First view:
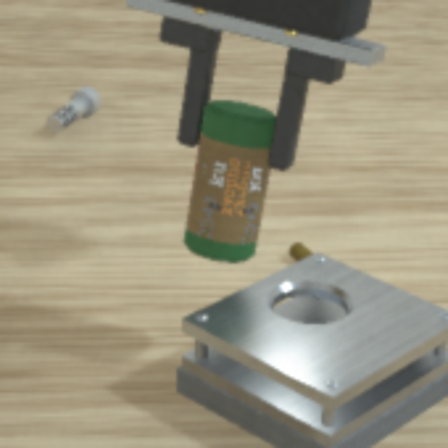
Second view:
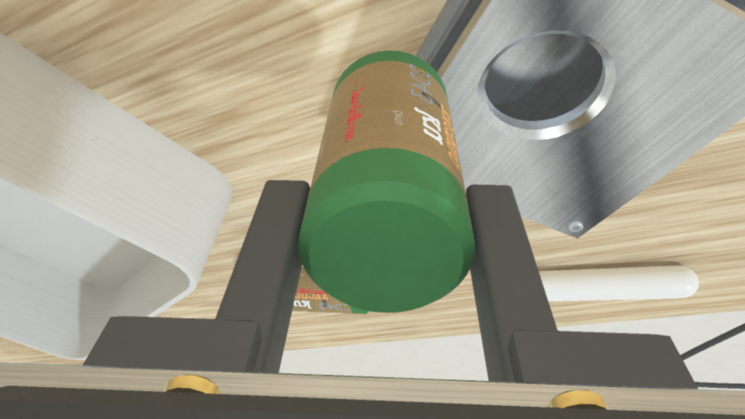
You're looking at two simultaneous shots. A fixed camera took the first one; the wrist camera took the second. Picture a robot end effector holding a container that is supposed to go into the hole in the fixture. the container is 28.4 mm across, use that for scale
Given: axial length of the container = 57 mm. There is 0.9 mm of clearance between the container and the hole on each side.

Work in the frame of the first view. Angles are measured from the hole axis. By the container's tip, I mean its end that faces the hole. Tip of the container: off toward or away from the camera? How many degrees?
Toward, 10.5°
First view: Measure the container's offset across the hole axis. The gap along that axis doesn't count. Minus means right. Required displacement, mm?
-36.9 mm
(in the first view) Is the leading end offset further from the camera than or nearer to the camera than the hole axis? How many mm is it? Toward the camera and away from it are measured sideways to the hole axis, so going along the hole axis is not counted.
Further, 14.1 mm
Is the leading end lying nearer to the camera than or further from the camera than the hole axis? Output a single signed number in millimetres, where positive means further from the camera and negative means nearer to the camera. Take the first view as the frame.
14.1
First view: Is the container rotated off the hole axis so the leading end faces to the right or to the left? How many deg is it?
Left, 7.9°
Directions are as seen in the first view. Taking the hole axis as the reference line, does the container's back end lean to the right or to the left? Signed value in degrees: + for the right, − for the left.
7.9
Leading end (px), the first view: [218, 252]
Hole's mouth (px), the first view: [310, 302]
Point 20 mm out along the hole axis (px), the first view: [313, 256]
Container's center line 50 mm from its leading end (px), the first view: [240, 125]
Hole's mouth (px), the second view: [543, 90]
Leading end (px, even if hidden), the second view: [389, 103]
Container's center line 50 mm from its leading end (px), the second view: [386, 235]
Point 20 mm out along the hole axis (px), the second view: [552, 142]
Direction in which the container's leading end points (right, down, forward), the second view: [0.05, -0.62, 0.79]
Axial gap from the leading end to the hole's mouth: 12.3 mm
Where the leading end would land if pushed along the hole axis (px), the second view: [393, 74]
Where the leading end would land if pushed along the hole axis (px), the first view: [217, 280]
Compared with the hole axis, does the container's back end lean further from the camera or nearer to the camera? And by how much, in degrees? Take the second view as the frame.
Nearer, 11.6°
